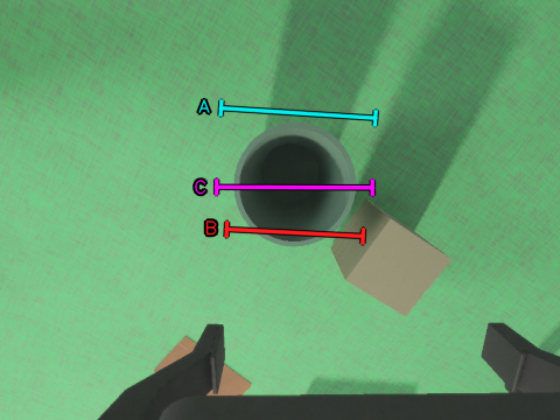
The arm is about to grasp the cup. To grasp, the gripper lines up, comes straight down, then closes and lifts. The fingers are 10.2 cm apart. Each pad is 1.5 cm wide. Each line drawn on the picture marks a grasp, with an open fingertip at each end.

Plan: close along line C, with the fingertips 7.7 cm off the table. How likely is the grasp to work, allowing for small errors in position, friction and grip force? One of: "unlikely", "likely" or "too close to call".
likely
